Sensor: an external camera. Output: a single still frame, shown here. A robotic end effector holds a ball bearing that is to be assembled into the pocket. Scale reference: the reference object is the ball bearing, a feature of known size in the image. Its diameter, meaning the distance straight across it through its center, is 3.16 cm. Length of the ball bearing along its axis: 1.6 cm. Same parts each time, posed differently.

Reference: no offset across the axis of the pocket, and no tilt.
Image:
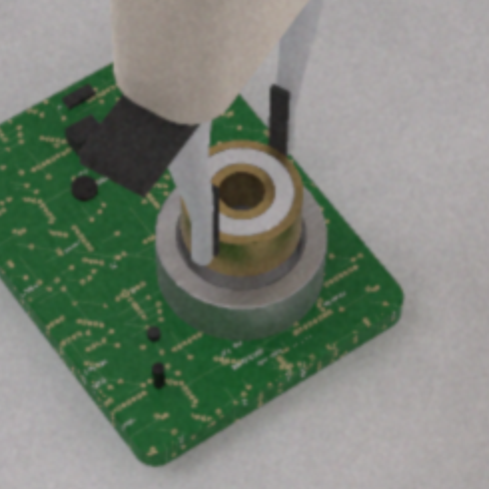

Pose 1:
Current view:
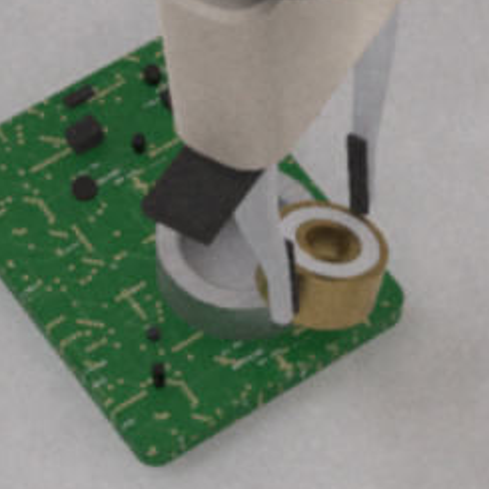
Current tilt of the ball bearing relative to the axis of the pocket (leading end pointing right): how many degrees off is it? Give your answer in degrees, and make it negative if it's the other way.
-10

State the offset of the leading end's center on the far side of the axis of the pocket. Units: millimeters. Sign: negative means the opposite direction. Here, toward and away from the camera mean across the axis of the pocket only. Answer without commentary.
-20.3

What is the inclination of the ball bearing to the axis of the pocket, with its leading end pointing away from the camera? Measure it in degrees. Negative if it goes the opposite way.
-18
